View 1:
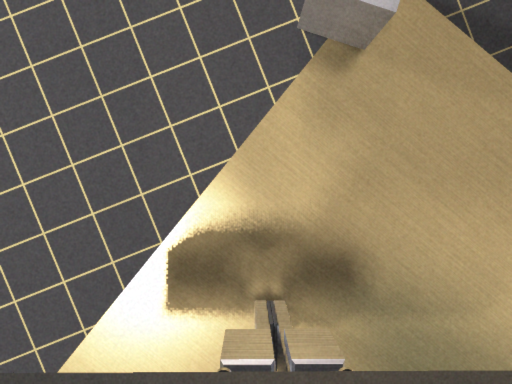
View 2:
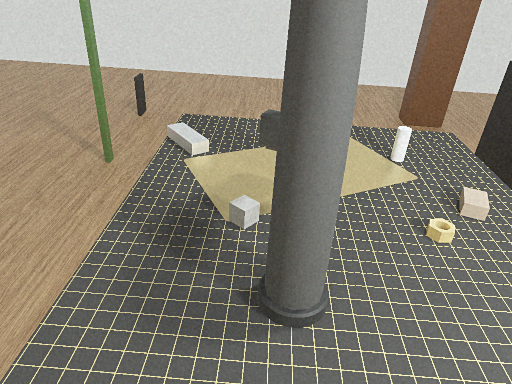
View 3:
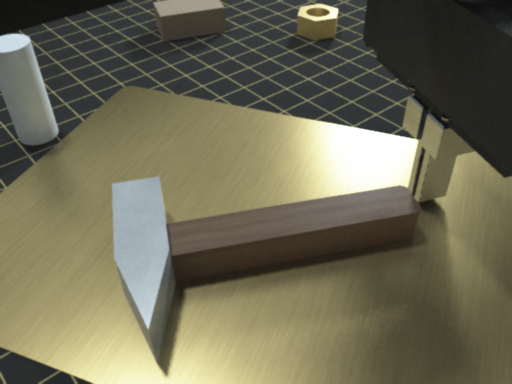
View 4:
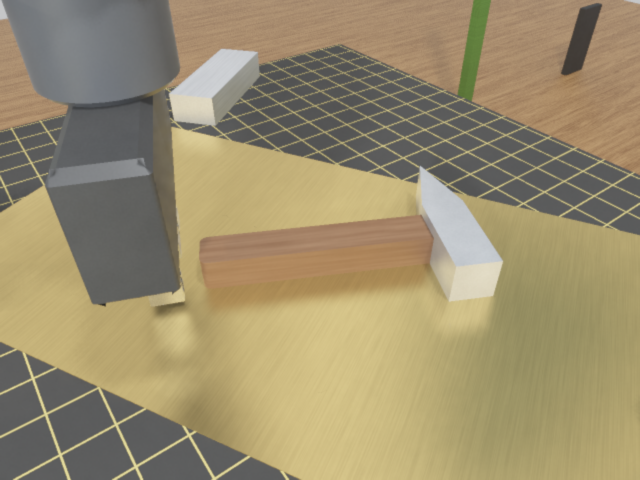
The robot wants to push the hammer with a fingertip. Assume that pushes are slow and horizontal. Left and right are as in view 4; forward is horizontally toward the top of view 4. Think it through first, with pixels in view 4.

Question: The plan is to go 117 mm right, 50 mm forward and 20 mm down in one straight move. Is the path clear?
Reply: Path of the gripper's tip: (167, 295) to (356, 265)
Height above the table: 5 mm to -16 mm
After 13 mm, a finger hits the hammer at (200, 259).
Answer: No
